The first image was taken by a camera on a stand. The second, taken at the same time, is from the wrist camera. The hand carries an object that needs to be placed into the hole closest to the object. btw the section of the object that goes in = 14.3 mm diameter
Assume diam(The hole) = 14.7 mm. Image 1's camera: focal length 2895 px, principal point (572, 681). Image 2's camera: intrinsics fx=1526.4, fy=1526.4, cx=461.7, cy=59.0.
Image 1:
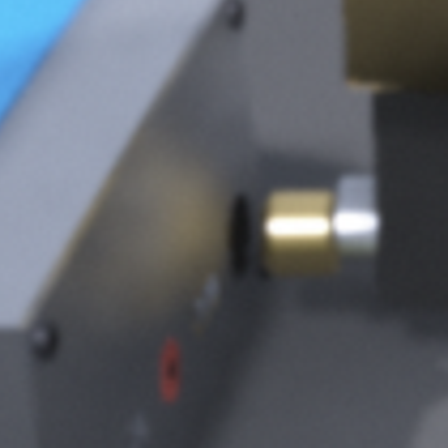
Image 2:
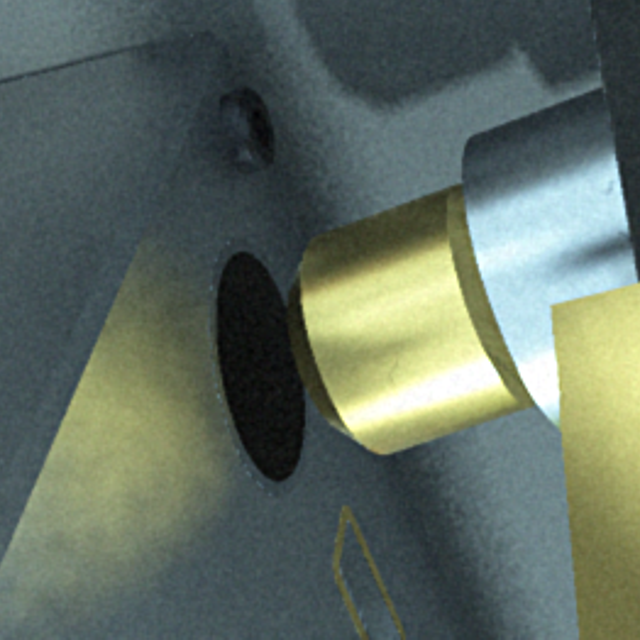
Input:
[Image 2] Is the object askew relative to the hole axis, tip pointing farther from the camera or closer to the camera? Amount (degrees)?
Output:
Farther, 4°
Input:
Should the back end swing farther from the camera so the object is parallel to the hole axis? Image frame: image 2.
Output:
Yes
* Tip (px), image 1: (263, 235)
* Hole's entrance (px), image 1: (239, 234)
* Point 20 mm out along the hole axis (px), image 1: (352, 240)
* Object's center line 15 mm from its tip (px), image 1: (350, 233)
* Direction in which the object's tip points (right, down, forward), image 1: [-1.00, 0.01, 0.04]
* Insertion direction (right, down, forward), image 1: [-0.99, -0.07, 0.15]
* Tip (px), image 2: (325, 352)
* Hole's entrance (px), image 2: (262, 364)
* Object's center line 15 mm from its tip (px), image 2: (543, 277)
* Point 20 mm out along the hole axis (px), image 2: (565, 300)
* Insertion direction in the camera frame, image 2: [-0.95, 0.23, 0.18]
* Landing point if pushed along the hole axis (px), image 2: (261, 366)
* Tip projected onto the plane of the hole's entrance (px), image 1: (239, 234)
